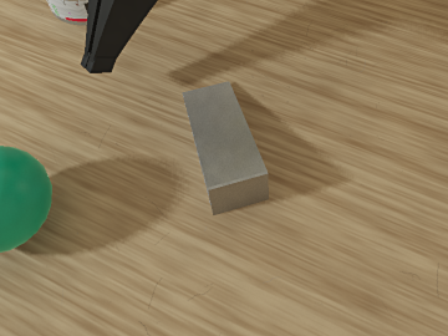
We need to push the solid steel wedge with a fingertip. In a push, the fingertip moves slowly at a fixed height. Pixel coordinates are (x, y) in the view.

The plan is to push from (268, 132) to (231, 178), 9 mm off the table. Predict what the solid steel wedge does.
It slides, and turns clockwise by about 25° (seen from above).
